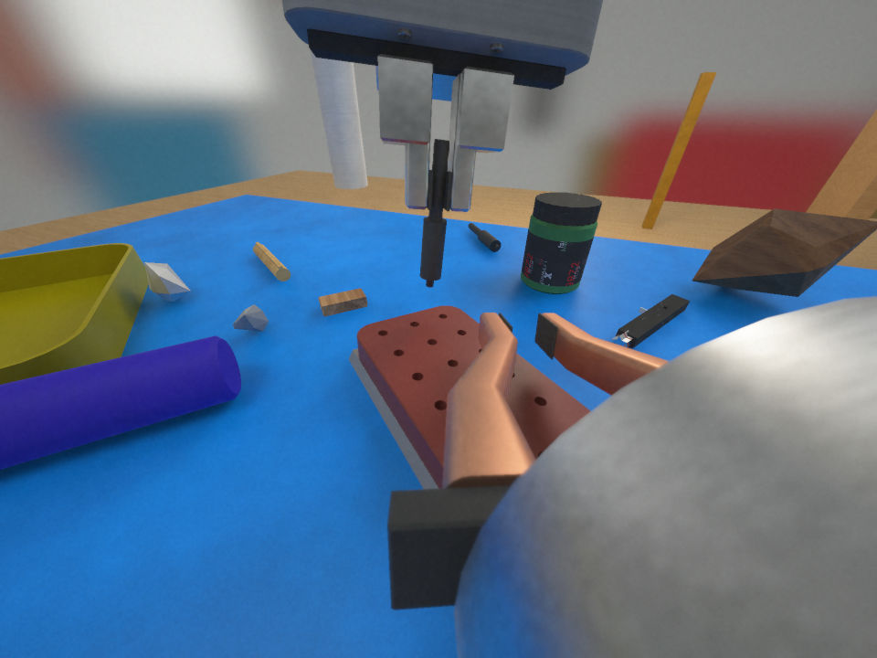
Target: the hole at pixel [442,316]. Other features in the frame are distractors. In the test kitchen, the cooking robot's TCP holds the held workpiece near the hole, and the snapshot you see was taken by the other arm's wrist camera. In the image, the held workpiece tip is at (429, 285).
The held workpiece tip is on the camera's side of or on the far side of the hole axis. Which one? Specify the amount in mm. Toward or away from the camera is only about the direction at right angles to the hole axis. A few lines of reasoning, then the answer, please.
Leading end at (429, 285), hole at (442, 316)
Gap along the axis ≈ 15.2 mm
Pushed straight in, it lands at (428, 308)
Its miss has a component of 7.0 px away from the camera
Scale that way ≈ 0.85 px/mm
Offset = 7.0 / 0.85 = 8.2 mm
Answer: 8.2 mm to the far side
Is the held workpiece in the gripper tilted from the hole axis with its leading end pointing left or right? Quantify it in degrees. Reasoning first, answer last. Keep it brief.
Leading end at (429, 285)
50 mm back along its center line: (437, 193)
If it were straight, that would be at (434, 193)
The difference has a component of 3.1 px right
At about 2.03 px/mm, that's 3.1 / 2.03 = 1.5 mm
Its rear end leans asin(1.5 / 50) = 2° that way, so its leading end points left
Answer: 2° left
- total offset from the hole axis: 12.2 mm
